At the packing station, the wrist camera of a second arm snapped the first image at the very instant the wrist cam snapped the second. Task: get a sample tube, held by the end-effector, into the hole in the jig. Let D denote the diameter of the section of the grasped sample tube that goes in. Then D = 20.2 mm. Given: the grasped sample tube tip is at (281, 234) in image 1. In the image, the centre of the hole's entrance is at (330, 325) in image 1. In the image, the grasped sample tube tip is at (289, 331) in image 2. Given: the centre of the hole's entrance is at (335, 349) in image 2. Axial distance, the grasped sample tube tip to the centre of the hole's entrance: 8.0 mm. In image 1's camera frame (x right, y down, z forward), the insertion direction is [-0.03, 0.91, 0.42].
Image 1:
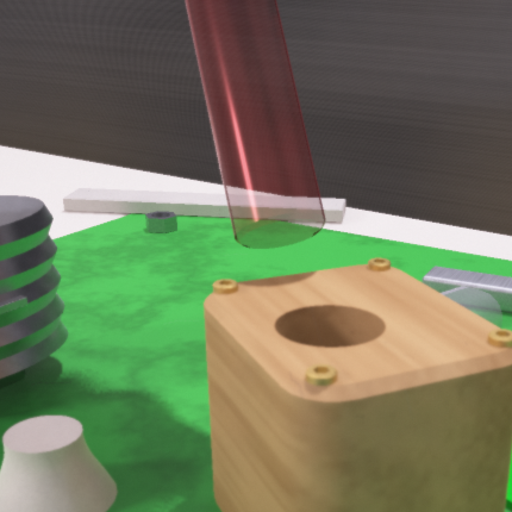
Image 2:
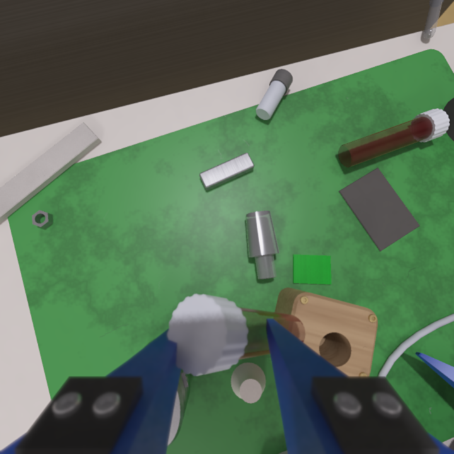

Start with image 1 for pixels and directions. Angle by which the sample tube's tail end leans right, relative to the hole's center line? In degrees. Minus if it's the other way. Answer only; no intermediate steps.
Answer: -12
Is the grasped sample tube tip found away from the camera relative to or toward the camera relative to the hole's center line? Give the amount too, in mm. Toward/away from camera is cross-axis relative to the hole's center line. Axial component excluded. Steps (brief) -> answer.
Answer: Image 1: tip at (281, 234), hole at (330, 325)
Image 2: tip at (289, 331), hole at (335, 349)
Let g be the gap along the axis, d the offset away from image 1's camera, and s the offset to the right in image 1
s ≈ -9.7 mm
In image 1 it looks 19.4 mm out along the axis: 0.92 g + 0.38 d + 0.01 s = 19.4
In image 2 it looks -25.4 mm out along the axis: 0.45 g - 0.89 d + 0.07 s = -25.4
Solving: g = 8.0 mm, d = 31.8 mm
Answer: away, 31.8 mm
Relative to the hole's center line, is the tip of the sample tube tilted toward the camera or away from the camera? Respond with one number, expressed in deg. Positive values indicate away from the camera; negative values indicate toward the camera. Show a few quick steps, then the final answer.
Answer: If it were straight, the sample tube would be seen about 74° from end-on
It's seen about 107° from end-on
Its tail end leans 107 - 74 = 33° away from the camera, so its tip points toward the camera
Answer: -33
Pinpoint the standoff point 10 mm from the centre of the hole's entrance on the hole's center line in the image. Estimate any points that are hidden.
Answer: (330, 274)
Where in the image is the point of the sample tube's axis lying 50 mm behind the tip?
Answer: (235, 24)
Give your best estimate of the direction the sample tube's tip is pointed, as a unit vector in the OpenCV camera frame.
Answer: [0.22, 0.97, -0.14]
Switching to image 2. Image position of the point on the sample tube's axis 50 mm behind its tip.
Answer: (251, 332)
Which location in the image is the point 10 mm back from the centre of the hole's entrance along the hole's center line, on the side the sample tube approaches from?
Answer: (342, 354)
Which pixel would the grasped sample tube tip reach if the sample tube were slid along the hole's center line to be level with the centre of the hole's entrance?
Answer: (286, 328)
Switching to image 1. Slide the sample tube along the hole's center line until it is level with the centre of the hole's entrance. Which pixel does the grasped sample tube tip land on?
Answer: (281, 269)
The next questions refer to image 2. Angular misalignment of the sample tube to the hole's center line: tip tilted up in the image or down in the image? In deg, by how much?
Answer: down, 10 deg
